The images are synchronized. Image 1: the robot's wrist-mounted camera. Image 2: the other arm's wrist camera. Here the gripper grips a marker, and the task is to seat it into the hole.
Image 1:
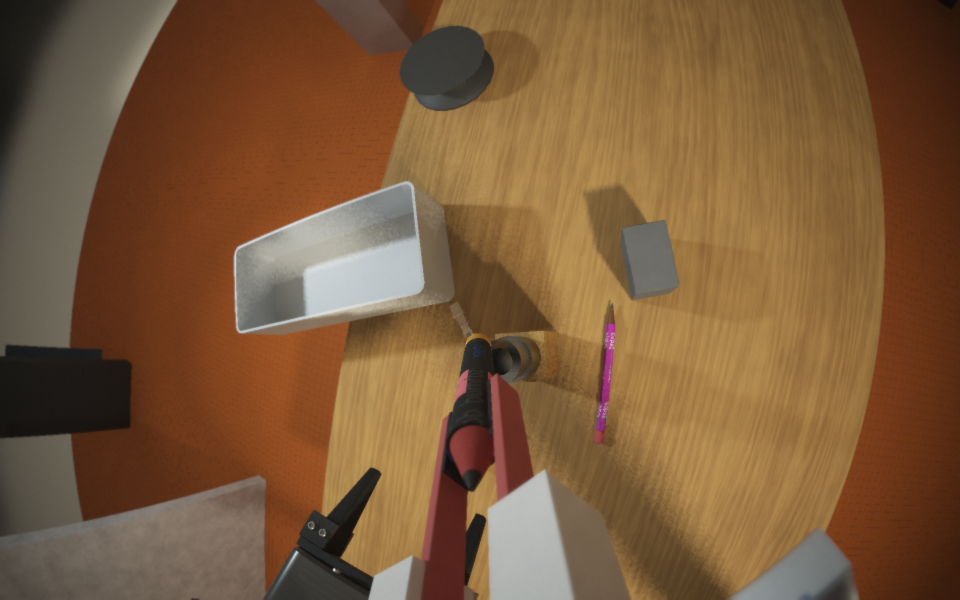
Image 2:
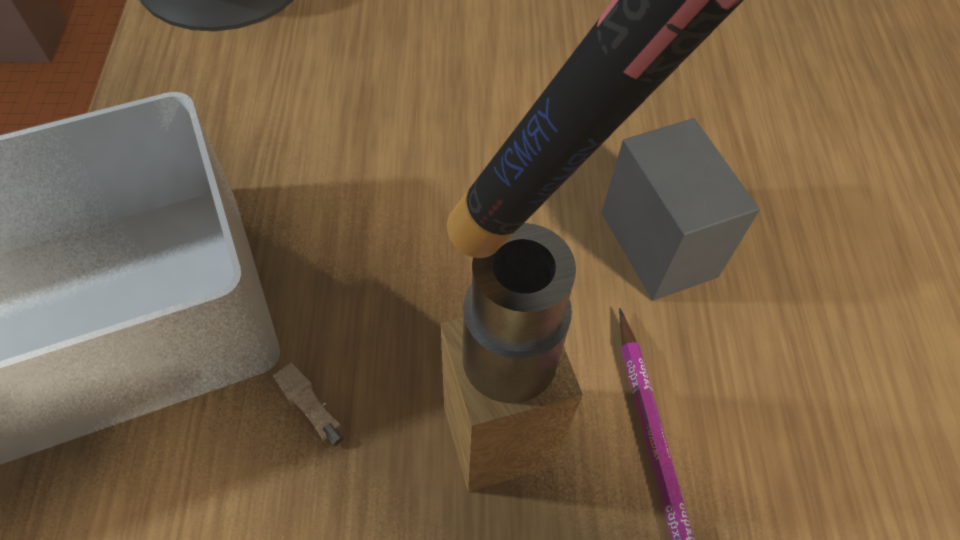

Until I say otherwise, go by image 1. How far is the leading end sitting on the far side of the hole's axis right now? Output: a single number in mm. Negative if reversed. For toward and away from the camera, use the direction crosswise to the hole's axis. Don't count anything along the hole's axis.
9.4
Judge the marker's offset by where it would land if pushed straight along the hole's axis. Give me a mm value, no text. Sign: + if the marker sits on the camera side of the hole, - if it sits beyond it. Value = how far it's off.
-9.4
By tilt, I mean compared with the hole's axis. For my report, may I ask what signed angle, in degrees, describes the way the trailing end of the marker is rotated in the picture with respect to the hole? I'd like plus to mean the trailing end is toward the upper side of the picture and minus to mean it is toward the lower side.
-14°
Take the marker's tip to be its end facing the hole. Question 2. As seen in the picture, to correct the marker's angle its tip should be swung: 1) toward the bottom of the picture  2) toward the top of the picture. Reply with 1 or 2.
1
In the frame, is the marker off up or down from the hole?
up
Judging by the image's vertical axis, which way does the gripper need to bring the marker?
Down
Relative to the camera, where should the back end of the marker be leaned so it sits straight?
Away from the camera
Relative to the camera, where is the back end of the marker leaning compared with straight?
Toward the camera
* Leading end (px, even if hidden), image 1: (478, 345)
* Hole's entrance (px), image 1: (498, 361)
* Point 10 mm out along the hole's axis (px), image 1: (494, 362)
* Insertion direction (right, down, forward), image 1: [0.31, 0.09, 0.94]
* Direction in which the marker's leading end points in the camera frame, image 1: [0.01, -0.10, 0.99]
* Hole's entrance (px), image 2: (524, 265)
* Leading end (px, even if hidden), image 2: (473, 232)
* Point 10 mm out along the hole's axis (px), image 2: (527, 243)
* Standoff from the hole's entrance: 4.9 mm
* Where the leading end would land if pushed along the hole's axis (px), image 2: (473, 242)
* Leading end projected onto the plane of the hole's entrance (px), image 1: (481, 345)
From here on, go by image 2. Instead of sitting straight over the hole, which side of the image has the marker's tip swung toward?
Left
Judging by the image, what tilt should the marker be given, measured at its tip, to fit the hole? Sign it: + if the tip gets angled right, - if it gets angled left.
20°
